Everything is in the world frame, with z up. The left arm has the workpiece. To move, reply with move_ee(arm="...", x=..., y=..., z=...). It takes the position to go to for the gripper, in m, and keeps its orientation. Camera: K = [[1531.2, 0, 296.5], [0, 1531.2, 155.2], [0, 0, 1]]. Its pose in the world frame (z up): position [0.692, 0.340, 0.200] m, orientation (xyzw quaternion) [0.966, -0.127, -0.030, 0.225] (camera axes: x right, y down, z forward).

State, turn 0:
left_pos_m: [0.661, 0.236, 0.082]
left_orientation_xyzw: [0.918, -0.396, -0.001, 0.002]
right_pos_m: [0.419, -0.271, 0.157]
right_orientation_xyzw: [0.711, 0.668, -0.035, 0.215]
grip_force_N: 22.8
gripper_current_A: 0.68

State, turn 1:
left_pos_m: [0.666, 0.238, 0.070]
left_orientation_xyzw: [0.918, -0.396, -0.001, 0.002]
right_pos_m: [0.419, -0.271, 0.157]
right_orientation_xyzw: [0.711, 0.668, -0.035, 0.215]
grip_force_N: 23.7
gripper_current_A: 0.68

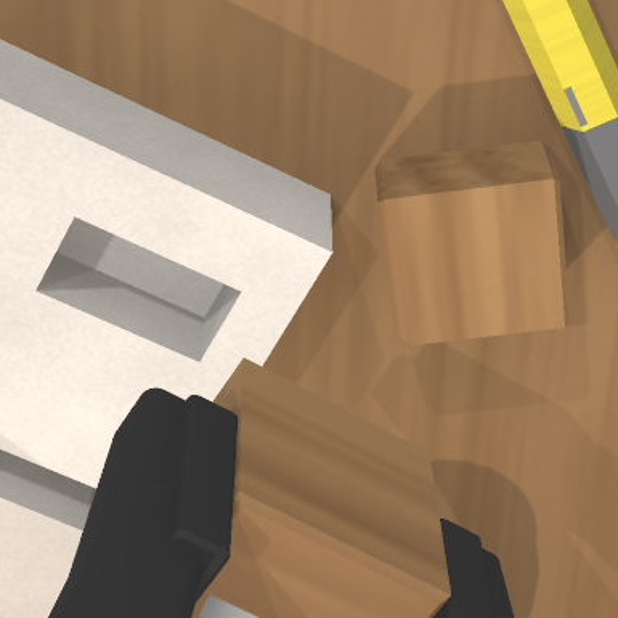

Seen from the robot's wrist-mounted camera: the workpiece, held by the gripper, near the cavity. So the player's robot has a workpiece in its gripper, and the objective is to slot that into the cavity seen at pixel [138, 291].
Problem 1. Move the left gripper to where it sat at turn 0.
move_ee(arm="left", x=0.661, y=0.236, z=0.082)

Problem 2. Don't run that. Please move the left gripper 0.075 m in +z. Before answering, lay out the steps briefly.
Now at [0.666, 0.238, 0.070]
Move by [0.000, 0.000, 0.075]
x: 0.666 + 0.000 = 0.666
y: 0.238 + 0.000 = 0.238
z: 0.070 + 0.075 = 0.145
=> move_ee(arm="left", x=0.666, y=0.238, z=0.145)
